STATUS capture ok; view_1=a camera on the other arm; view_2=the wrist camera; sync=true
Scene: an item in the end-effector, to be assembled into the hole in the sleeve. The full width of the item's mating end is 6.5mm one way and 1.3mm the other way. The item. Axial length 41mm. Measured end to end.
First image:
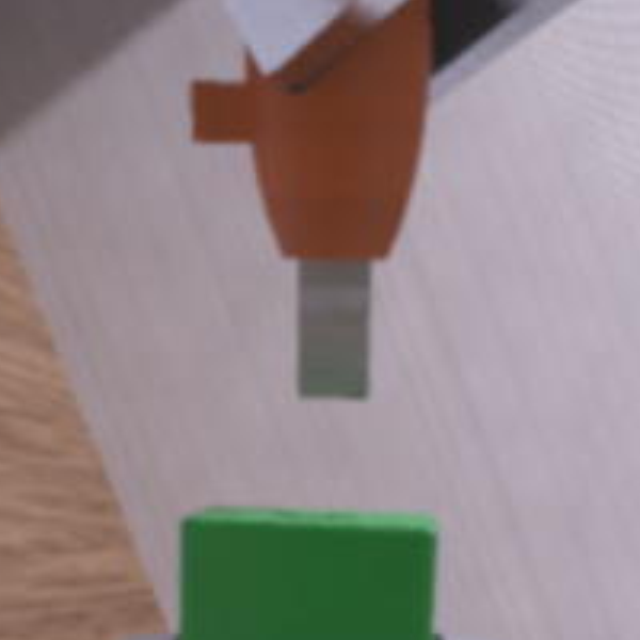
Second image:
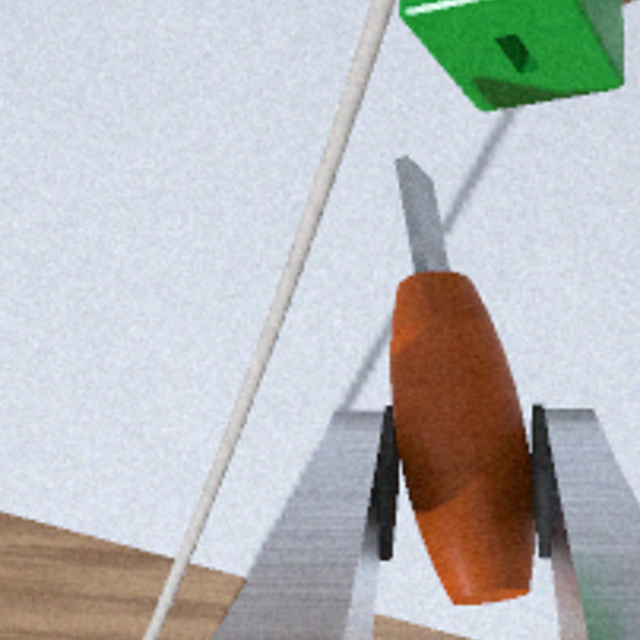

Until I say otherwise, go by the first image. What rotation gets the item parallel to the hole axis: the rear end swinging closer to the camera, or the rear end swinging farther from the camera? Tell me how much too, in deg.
farther, 10.0°

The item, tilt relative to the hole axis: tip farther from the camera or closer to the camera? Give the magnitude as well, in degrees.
farther, 10.0°

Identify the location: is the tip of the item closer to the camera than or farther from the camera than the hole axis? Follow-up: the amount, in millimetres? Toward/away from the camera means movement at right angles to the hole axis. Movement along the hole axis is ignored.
farther, 10.3 mm

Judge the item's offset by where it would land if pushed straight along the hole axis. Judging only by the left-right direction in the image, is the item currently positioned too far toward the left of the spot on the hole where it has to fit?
No

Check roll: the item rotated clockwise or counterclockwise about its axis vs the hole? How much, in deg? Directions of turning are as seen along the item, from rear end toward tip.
clockwise, 0.9°

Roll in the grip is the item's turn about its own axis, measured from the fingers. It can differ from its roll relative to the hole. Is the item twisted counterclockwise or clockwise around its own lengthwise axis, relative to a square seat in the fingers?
counterclockwise

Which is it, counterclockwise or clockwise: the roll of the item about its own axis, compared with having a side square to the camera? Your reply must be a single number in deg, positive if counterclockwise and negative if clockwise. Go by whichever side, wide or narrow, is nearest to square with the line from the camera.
-4.7
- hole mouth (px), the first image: (315, 516)
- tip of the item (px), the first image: (333, 397)
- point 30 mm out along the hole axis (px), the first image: (326, 137)
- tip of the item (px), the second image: (414, 169)
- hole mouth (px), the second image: (518, 54)
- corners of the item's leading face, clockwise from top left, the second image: (394, 158), (406, 154), (433, 180), (421, 184)
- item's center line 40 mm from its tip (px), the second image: (488, 582)
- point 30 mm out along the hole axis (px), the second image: (522, 367)
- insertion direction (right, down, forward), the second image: [-0.01, -0.99, 0.15]
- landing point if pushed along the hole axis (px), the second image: (414, 70)
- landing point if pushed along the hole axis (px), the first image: (330, 507)

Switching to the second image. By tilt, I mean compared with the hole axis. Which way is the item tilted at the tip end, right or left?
Left

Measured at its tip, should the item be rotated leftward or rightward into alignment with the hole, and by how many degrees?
Rightward, 9.6°
